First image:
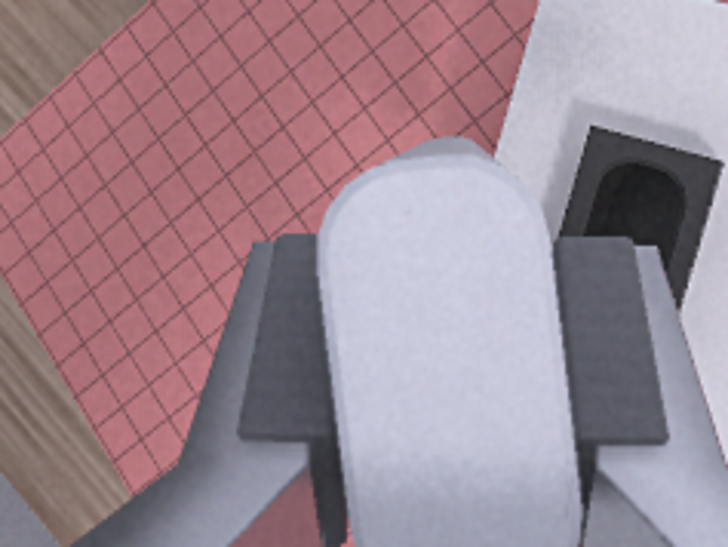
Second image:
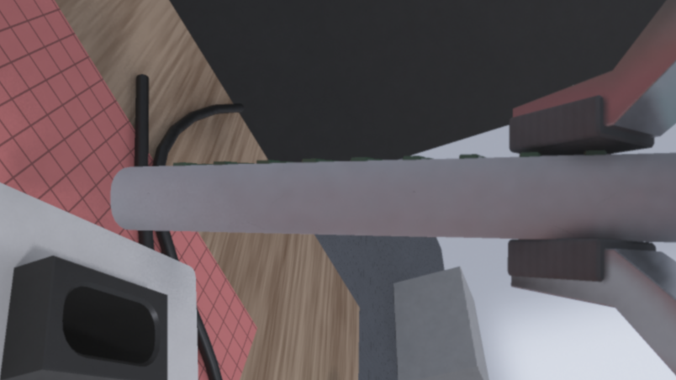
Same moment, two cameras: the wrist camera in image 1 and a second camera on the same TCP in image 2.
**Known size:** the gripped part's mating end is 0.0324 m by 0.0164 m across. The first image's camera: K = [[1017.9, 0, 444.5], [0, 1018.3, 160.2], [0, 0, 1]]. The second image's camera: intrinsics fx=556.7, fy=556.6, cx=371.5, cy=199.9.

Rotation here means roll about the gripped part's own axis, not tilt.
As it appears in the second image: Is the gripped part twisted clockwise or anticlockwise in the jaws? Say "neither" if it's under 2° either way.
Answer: anticlockwise
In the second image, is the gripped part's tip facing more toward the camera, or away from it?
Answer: away
